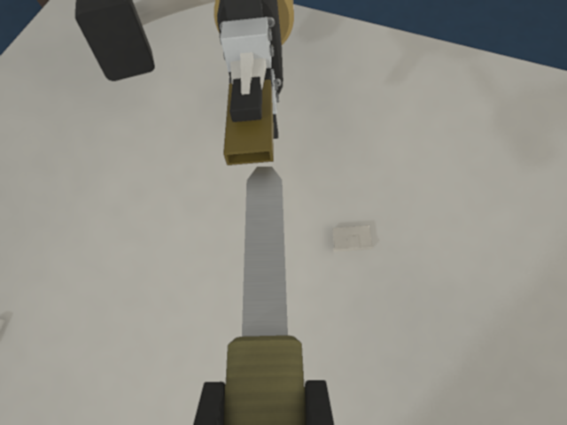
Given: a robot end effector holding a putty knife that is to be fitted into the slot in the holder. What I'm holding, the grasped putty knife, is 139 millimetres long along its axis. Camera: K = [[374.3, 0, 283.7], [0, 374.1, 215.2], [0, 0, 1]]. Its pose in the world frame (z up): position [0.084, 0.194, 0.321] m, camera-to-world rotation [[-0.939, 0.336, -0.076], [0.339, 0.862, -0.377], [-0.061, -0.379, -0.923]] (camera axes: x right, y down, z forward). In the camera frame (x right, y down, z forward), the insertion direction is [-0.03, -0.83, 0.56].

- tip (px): [264, 167]
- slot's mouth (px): [248, 157]
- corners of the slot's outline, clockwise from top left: [226, 154], [269, 151], [270, 160], [229, 163]
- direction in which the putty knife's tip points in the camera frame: [-0.03, -0.83, 0.56]
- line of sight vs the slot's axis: 47.2°
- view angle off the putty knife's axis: 48.6°
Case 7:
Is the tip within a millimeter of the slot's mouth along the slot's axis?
yes
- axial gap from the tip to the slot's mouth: 0.2 mm
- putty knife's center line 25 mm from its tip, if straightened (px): [264, 215]
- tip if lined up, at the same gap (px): [248, 157]
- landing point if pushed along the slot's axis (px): [264, 167]
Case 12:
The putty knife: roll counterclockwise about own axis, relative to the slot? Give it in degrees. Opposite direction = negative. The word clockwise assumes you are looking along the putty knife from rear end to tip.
-6.1
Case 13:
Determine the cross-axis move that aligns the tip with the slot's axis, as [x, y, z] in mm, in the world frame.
[5.1, -3.0, 6.5]
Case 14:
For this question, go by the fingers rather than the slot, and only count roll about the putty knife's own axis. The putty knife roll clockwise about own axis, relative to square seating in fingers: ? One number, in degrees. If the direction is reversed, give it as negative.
0.1
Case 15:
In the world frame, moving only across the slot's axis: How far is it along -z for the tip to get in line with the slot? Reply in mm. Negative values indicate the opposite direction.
-6.5
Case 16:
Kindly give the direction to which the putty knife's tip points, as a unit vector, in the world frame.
[-0.29, -0.94, -0.20]
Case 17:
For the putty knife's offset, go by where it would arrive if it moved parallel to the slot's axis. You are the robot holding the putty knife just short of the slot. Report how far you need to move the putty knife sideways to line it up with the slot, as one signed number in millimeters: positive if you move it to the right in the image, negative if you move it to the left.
-6.6 mm
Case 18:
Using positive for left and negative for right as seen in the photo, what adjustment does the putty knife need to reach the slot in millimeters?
+6.6 mm
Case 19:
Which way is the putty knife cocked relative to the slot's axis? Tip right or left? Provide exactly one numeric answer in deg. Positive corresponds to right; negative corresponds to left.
0.0
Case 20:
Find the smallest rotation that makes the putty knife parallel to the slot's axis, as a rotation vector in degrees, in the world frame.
[0, 0, 0]
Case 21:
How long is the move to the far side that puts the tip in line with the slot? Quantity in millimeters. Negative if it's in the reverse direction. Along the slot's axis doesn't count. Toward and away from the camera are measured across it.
-5.8
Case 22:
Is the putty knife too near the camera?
No
